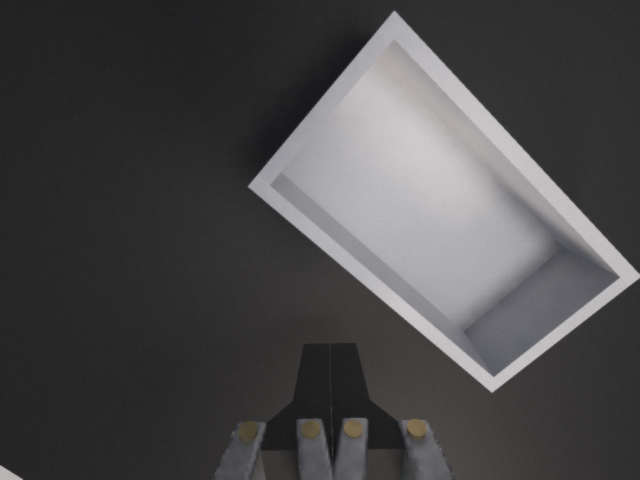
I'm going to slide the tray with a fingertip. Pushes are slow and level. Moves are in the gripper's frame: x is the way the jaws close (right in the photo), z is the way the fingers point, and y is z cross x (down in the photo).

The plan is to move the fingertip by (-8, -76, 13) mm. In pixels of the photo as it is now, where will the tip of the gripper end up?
(293, 112)

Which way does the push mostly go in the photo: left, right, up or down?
up

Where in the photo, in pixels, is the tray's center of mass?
(432, 216)

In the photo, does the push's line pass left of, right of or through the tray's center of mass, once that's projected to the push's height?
Left of it

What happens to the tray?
It slides, and turns clockwise by about 25° (seen from above).

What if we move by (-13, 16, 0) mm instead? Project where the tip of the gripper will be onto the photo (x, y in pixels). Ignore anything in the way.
(292, 395)

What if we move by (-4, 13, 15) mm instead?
(320, 355)

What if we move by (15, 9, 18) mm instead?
(367, 341)

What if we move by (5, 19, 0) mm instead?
(345, 399)

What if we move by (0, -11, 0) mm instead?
(329, 334)
